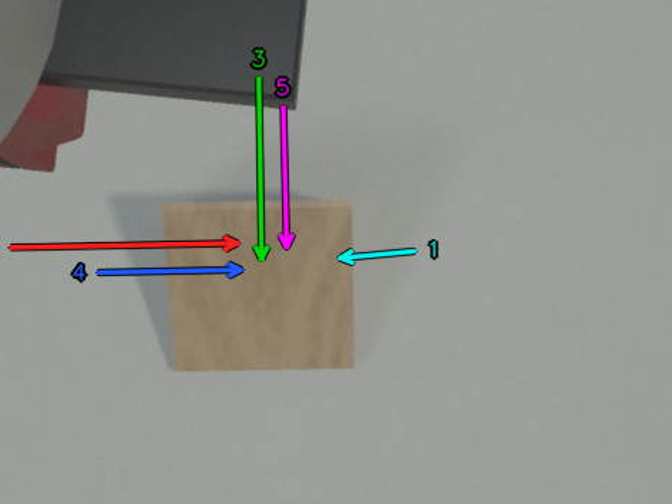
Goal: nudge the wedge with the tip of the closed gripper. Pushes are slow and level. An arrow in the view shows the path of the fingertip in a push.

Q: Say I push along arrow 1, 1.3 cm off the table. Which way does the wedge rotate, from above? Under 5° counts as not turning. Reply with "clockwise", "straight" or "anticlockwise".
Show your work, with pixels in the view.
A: The push goes from (414, 251) to (340, 258).
In the view, it goes mostly left.
The center of mass is at (261, 267).
The push's line passes through the center of mass.
Pushing left, through the center of mass, slides it with almost no turn.
Answer: straight
